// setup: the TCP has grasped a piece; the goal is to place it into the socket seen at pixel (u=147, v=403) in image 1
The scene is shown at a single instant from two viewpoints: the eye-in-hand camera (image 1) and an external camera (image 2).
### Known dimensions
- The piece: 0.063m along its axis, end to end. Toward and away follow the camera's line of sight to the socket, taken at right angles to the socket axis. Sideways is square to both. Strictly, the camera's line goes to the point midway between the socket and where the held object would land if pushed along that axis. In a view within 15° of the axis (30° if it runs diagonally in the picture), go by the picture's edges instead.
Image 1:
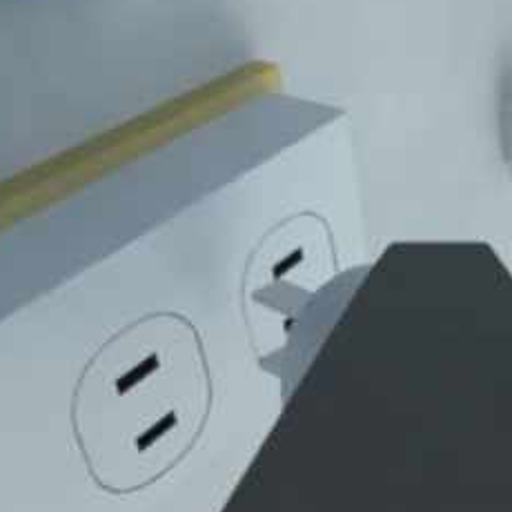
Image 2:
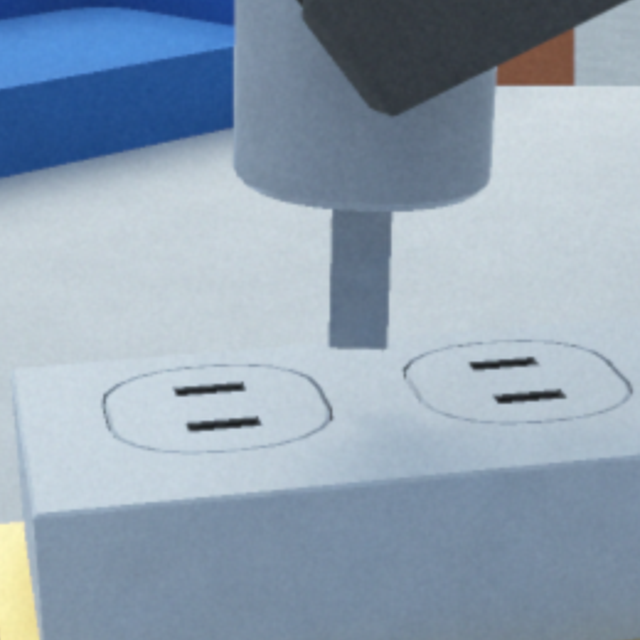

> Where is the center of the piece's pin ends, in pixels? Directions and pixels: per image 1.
(267, 322)

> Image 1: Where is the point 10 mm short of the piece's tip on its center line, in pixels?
(308, 341)

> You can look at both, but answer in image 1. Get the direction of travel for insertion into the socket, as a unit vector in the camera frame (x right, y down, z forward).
[-0.81, -0.24, 0.54]

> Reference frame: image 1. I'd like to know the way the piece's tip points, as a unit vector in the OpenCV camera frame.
[-0.77, -0.22, 0.60]

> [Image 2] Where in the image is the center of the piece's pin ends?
(357, 329)

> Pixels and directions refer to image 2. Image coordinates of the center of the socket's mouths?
(516, 379)

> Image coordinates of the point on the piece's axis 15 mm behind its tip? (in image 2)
(361, 197)

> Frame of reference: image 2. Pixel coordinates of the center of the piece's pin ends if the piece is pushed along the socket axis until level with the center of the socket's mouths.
(360, 413)

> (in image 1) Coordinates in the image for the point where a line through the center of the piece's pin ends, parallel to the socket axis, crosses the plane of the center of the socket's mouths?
(227, 304)

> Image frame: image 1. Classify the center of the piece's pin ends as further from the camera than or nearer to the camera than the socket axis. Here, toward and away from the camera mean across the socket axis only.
further

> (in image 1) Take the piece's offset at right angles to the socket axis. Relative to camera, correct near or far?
Near

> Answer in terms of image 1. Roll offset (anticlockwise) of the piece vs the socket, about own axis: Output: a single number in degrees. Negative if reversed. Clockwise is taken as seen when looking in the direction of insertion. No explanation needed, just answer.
-10

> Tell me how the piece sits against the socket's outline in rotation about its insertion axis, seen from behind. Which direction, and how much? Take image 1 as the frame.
Clockwise, 10 degrees

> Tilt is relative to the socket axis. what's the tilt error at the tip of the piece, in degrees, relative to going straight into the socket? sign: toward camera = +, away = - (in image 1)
-4°

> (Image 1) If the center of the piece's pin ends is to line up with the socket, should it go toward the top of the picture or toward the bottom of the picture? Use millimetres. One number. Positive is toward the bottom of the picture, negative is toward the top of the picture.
20.1
